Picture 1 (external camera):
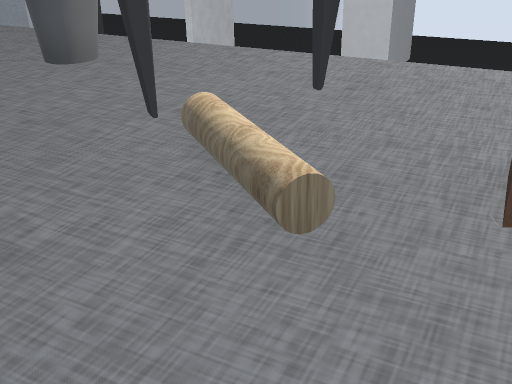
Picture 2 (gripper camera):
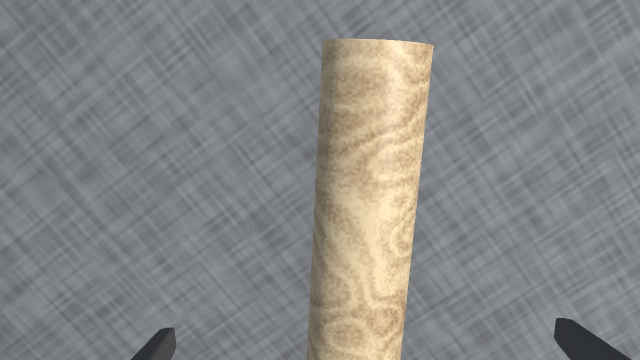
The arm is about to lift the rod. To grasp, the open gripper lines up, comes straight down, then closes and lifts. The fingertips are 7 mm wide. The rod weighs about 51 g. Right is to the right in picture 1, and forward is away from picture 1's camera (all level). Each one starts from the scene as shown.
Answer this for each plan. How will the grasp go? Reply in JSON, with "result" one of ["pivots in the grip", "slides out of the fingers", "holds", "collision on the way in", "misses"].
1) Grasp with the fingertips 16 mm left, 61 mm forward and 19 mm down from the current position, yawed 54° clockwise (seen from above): {"result": "slides out of the fingers"}
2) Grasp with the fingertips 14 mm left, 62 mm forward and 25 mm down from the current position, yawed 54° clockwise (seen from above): {"result": "slides out of the fingers"}
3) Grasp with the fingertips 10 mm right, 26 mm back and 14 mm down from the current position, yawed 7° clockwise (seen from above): {"result": "slides out of the fingers"}
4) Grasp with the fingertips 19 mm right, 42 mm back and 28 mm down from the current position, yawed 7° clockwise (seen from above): {"result": "holds"}
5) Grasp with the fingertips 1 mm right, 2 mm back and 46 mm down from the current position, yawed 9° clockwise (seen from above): {"result": "collision on the way in"}
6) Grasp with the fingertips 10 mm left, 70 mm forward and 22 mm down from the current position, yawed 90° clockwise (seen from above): {"result": "misses"}
